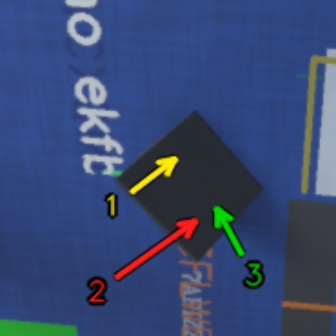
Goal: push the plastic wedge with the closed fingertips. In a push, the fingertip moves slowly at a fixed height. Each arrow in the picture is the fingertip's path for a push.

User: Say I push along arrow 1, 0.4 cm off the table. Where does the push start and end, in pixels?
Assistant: From (132, 191) to (174, 159)

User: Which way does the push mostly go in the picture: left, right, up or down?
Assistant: right

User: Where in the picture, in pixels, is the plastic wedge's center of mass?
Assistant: (192, 184)

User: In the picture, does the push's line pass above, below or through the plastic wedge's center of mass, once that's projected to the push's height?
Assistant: Above it

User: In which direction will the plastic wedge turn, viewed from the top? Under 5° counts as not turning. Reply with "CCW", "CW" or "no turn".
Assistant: CW
